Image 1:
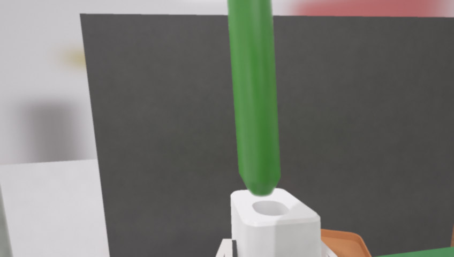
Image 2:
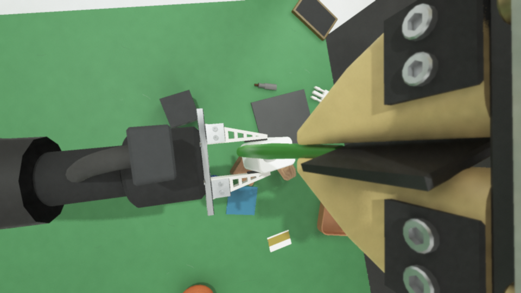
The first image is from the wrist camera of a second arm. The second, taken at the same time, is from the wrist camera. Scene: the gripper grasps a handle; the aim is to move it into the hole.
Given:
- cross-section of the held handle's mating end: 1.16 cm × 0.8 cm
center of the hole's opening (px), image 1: (269, 207)
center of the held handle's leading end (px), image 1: (259, 190)
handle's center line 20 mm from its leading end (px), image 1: (254, 103)
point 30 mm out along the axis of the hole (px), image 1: (267, 128)
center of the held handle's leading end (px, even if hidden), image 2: (242, 151)
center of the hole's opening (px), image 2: (270, 155)
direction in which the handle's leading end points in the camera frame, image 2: [-0.33, 0.01, 0.94]
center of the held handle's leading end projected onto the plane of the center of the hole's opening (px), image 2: (235, 150)

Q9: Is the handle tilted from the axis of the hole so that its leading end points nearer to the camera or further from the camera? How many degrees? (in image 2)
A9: 7 degrees further

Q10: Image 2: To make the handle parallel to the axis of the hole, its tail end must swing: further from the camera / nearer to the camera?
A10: further

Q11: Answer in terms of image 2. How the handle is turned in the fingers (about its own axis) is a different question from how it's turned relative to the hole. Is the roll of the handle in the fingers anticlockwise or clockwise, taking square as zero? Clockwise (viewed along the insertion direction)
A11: anticlockwise

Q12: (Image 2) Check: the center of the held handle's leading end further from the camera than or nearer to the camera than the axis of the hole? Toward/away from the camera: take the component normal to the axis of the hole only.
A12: nearer

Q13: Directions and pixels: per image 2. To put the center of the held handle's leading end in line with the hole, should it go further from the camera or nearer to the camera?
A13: further

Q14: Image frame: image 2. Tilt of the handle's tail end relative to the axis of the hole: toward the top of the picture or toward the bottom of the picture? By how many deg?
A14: 1 degree up

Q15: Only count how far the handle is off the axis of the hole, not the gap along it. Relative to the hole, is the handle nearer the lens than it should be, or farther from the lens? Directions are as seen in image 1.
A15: Nearer

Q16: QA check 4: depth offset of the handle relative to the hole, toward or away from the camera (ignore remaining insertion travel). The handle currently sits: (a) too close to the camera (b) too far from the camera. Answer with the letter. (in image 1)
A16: a
